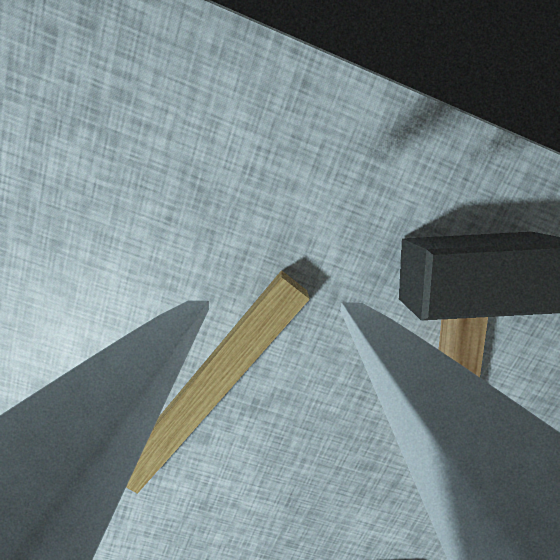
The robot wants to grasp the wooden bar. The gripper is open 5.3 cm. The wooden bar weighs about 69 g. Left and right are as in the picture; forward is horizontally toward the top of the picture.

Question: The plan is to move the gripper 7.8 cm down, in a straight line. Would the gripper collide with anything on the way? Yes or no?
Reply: No

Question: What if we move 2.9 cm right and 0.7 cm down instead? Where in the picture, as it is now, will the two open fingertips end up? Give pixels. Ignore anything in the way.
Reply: [280, 298] and [404, 300]

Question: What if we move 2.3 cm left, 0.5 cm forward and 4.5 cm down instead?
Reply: [180, 265] and [281, 266]

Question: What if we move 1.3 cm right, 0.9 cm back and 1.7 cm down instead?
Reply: [246, 309] and [361, 310]

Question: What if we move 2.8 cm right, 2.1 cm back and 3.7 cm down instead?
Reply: [277, 318] and [377, 319]

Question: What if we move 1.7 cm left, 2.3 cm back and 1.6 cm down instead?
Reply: [181, 338] and [294, 339]

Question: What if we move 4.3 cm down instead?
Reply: [224, 275] and [325, 277]

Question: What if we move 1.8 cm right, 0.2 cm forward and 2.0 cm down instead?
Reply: [257, 284] and [371, 286]

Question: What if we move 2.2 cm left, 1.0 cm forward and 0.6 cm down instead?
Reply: [156, 277] and [285, 279]
